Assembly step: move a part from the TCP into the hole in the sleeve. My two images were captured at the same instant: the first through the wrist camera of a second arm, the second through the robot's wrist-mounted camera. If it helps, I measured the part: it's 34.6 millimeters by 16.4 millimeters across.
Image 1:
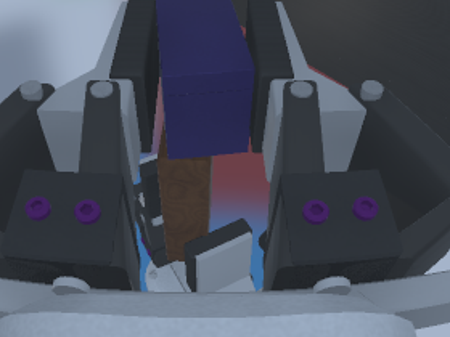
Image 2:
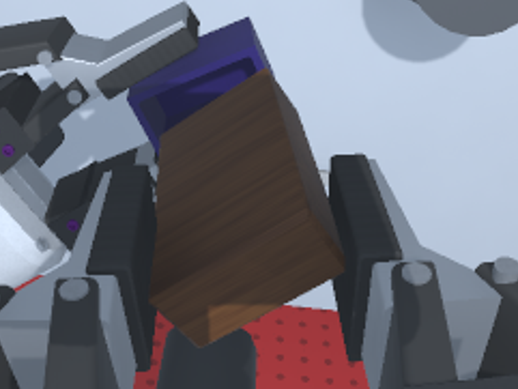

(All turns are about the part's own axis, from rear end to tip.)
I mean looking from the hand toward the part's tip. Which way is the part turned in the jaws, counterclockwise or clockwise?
Counterclockwise

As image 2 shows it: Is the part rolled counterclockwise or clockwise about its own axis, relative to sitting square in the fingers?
Counterclockwise

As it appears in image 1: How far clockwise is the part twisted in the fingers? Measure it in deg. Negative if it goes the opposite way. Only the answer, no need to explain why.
31

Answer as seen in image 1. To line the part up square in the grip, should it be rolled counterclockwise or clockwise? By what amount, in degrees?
31° counterclockwise
